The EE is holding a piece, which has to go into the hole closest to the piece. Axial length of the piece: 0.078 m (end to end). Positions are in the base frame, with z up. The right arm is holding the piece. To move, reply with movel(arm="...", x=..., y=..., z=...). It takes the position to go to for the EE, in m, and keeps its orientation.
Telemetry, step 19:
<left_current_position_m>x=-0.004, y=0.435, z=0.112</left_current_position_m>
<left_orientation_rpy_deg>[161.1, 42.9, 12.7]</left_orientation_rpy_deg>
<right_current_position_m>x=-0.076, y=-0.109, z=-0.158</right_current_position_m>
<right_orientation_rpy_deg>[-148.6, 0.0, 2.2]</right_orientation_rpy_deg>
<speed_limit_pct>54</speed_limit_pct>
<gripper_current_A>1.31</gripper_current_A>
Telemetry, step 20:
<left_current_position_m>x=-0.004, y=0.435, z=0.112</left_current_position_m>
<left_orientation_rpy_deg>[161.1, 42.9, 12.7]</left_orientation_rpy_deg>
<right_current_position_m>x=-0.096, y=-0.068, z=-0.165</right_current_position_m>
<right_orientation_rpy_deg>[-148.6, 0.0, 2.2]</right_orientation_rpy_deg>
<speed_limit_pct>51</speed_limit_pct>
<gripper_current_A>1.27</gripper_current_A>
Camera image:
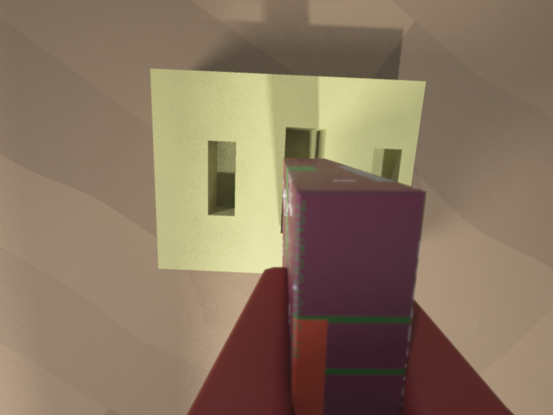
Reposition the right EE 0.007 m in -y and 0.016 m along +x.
movel(arm="right", x=-0.080, y=-0.075, z=-0.165)
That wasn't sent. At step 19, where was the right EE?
x=-0.076, y=-0.109, z=-0.158
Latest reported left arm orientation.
[161.1, 42.9, 12.7]
